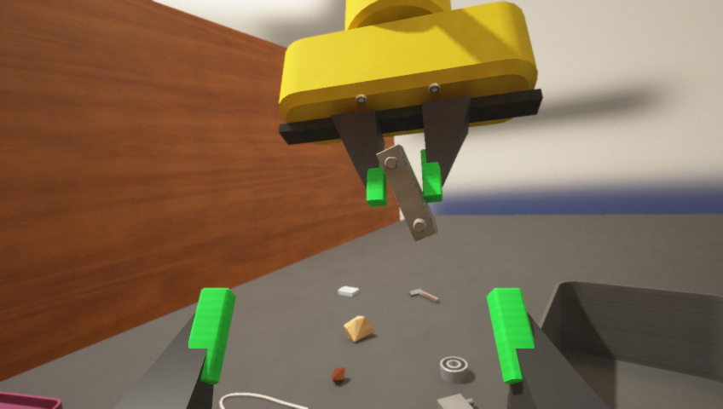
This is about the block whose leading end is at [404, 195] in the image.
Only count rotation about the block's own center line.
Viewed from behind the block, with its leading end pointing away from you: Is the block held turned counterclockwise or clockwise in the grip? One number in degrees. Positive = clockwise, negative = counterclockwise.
19
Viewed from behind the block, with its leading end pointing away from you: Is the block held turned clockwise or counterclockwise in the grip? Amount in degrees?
clockwise, 19°
